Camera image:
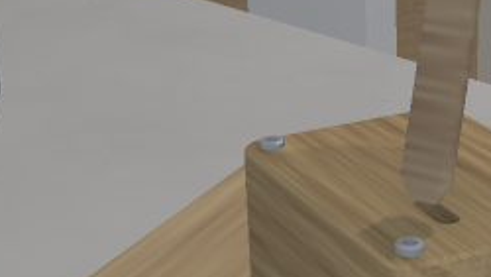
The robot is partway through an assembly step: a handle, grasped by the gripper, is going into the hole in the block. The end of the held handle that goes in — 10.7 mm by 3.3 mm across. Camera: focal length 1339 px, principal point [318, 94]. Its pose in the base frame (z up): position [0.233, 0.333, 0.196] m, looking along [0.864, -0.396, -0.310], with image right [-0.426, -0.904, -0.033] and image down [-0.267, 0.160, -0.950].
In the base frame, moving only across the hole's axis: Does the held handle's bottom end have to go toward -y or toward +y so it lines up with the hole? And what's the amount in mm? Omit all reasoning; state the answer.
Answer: 3.3 mm -y
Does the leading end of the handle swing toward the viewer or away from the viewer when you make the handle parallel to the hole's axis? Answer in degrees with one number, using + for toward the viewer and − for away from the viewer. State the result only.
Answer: -15
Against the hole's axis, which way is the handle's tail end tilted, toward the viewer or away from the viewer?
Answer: away
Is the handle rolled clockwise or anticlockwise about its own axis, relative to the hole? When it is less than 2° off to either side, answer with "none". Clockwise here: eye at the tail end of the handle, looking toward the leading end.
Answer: anticlockwise
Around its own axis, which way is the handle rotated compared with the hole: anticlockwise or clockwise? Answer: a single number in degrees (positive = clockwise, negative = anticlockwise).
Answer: -20
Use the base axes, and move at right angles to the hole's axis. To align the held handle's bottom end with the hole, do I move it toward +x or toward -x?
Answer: +x
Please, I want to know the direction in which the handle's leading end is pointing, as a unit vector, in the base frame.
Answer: [-0.14, 0.26, -0.96]
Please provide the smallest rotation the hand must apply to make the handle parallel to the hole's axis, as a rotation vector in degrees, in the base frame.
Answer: [-15, -8, 0]
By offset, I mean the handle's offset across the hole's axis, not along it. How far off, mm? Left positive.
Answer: 2.3 mm
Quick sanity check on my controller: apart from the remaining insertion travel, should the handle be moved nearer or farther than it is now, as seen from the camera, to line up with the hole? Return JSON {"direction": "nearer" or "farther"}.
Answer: {"direction": "farther"}
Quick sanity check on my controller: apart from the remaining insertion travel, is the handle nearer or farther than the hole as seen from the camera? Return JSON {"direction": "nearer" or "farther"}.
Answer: {"direction": "nearer"}
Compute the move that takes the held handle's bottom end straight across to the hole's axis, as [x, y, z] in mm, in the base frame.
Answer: [1.2, -3.3, 0.0]
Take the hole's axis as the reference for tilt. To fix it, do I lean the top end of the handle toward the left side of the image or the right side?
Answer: Left side
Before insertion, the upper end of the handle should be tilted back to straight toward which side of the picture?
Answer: Left
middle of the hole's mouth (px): [436, 211]
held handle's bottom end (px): [422, 200]
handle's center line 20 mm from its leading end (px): [440, 86]
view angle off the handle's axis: 82°
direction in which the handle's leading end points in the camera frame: [-0.14, 0.99, 0.07]
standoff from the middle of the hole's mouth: 3.1 mm
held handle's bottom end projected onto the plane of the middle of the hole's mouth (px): [423, 217]
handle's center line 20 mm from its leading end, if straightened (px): [421, 90]
